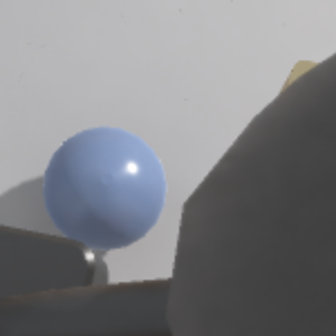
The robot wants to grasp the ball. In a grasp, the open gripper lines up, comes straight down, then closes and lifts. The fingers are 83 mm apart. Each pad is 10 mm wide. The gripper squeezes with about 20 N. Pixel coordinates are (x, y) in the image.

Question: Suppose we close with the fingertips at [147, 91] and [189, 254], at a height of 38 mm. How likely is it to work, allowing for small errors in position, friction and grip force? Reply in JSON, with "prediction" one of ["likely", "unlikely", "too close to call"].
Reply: {"prediction": "unlikely"}
